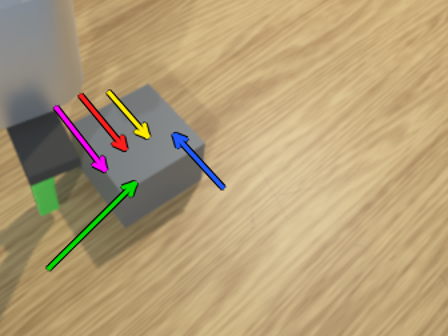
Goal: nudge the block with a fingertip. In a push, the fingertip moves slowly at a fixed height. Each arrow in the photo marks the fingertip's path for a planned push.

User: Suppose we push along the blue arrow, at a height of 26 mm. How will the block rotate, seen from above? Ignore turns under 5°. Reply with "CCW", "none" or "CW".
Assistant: CCW
